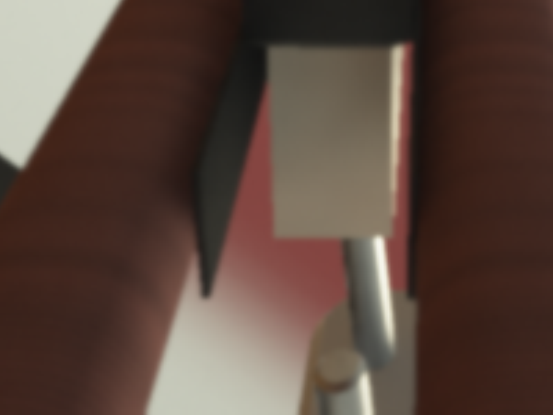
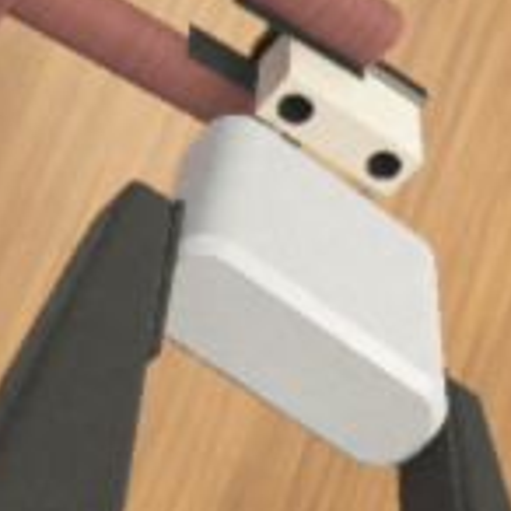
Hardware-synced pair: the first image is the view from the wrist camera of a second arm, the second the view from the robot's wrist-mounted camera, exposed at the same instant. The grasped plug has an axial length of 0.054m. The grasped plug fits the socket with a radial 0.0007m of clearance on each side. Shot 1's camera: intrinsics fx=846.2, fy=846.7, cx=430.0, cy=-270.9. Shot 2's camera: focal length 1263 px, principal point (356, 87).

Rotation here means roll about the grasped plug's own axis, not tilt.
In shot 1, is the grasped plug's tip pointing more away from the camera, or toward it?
toward
